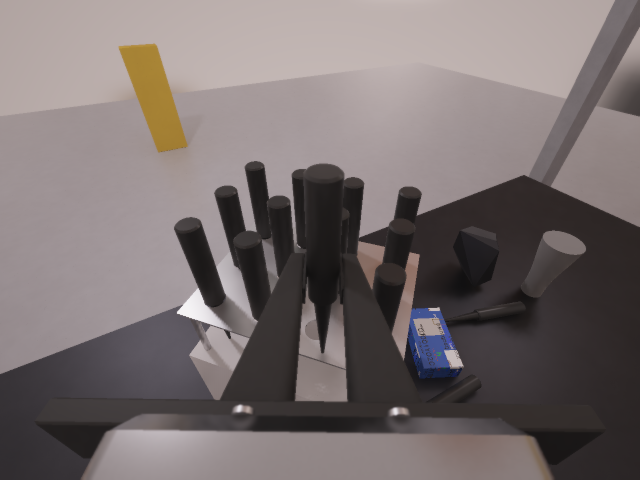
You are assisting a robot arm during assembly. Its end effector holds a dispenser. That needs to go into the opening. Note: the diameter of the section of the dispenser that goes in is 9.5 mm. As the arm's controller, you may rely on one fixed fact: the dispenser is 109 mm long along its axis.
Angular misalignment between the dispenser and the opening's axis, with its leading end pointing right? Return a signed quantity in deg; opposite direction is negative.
0

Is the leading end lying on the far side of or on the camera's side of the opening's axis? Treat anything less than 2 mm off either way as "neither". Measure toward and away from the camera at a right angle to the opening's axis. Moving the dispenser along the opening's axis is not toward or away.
Camera's side

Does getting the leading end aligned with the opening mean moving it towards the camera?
No

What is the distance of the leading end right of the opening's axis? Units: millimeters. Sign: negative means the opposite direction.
3.2

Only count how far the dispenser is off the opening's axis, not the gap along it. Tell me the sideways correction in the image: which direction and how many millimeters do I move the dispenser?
Left, 3.2 mm

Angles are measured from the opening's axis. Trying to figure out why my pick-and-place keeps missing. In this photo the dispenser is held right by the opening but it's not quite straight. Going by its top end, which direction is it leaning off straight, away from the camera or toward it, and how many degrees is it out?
Away from the camera, 2°

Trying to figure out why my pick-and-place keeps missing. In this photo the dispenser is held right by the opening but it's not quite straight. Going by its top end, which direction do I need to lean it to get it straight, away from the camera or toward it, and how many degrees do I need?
Toward the camera, 2°

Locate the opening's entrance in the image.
(316, 329)

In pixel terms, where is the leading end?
(322, 352)

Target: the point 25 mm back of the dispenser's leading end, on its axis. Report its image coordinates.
(322, 324)

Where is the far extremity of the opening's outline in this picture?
(316, 319)

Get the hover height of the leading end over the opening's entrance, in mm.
1.3

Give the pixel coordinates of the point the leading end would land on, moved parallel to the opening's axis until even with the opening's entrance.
(322, 353)

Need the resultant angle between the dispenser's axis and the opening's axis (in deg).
2
